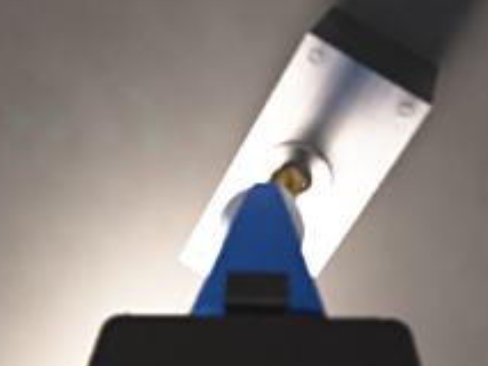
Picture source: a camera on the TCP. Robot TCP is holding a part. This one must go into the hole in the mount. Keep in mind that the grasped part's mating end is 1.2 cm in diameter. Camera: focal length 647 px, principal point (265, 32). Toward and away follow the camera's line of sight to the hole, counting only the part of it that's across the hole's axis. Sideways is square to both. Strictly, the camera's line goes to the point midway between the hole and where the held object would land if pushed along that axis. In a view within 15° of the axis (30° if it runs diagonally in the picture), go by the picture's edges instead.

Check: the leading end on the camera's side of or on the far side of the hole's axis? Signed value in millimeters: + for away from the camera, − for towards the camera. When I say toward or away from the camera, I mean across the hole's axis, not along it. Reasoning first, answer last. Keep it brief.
Leading end at (286, 181), hole at (295, 177)
Gap along the axis ≈ 2.8 mm
Pushed straight in, it lands at (289, 177)
Its miss has a component of 2.5 px away from the camera
Scale that way ≈ 2.65 px/mm
Offset = 2.5 / 2.65 = 0.9 mm
Answer: +0.9

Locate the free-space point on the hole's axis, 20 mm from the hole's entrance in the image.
(276, 211)

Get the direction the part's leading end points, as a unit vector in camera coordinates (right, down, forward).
[0.29, -0.30, 0.91]
